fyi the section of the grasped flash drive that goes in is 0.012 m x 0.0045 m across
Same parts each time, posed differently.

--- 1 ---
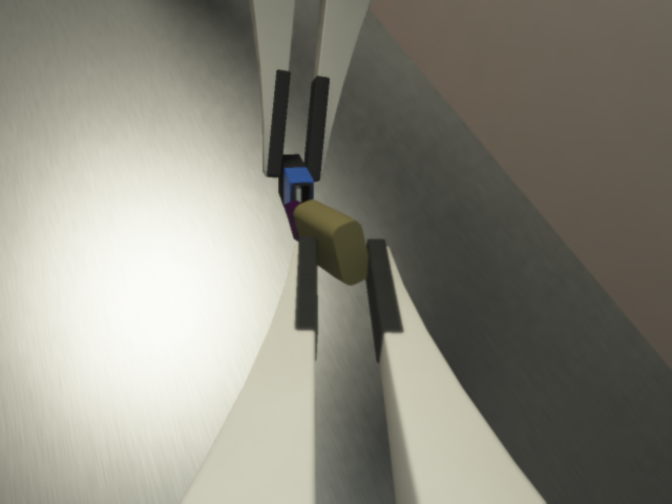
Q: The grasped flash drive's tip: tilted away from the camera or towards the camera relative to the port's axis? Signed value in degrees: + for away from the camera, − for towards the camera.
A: 3
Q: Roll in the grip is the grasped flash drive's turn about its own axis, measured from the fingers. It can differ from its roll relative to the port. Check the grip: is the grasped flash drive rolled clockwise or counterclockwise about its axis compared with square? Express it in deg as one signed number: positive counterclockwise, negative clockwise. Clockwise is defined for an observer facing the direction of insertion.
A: 18
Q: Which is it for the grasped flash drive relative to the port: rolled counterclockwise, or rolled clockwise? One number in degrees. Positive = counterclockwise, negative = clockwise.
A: 14
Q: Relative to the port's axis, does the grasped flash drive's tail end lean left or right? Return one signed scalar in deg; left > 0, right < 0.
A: -17
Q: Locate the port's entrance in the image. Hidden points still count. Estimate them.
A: [301, 203]
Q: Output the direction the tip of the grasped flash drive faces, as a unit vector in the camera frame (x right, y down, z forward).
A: [-0.46, -0.29, 0.84]

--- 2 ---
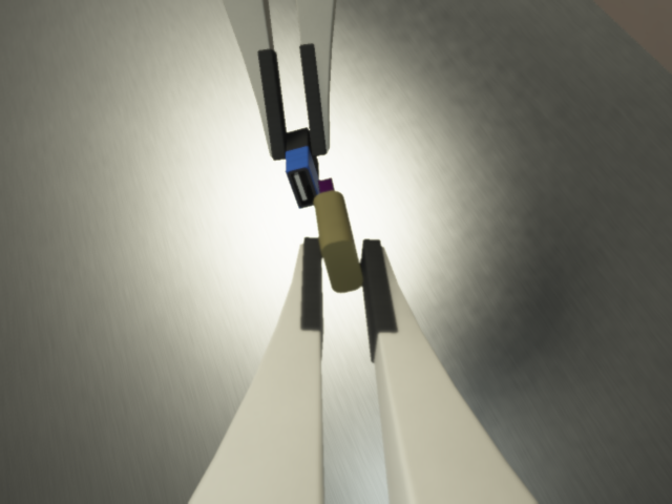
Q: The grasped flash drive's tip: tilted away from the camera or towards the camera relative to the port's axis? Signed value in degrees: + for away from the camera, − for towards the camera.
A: 1
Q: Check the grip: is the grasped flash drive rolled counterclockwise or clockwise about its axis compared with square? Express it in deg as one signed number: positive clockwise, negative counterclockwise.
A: -15
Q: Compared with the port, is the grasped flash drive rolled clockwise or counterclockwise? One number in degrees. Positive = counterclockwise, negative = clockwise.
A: -3
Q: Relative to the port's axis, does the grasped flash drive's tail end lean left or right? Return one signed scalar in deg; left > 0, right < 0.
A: -3
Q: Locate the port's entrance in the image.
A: [303, 188]
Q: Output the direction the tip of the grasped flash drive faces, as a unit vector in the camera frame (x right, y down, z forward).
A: [-0.09, -0.60, 0.80]

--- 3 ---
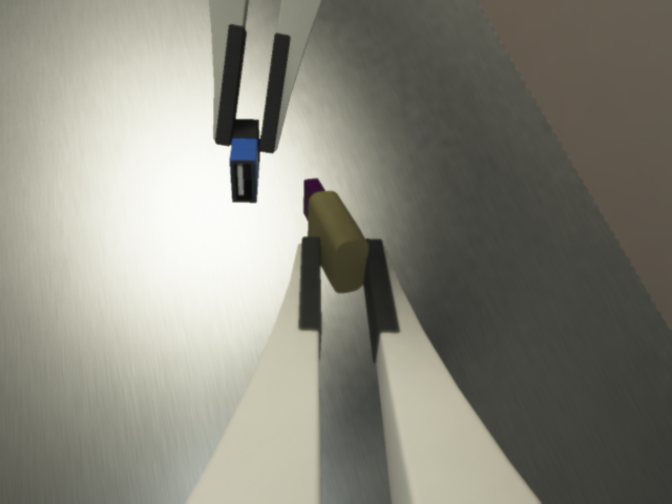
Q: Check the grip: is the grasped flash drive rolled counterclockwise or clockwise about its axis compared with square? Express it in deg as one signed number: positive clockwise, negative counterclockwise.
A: 0
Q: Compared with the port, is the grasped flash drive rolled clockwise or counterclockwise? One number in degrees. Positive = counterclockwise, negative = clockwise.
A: 0
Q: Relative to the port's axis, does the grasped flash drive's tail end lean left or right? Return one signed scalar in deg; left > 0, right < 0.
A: -14
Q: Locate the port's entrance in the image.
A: [243, 182]
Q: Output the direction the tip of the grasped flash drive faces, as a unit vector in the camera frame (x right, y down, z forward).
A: [-0.31, -0.59, 0.75]

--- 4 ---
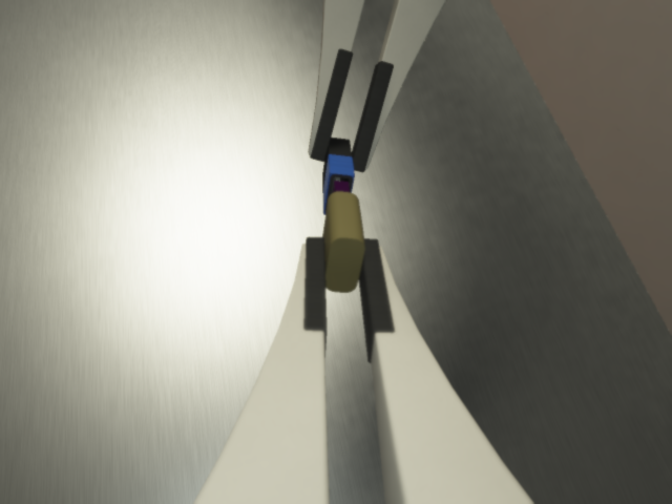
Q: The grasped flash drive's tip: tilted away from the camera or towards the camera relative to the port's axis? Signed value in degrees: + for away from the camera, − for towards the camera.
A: 0
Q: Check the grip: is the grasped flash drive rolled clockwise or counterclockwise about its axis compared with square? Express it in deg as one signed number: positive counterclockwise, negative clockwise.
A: -5
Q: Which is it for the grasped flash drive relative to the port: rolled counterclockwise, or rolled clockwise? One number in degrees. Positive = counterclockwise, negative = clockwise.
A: 0
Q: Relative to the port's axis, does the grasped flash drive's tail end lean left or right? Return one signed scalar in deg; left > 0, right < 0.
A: 0
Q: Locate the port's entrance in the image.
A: [338, 195]
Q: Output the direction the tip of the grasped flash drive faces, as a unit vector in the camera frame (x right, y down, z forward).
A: [-0.02, -0.56, 0.83]
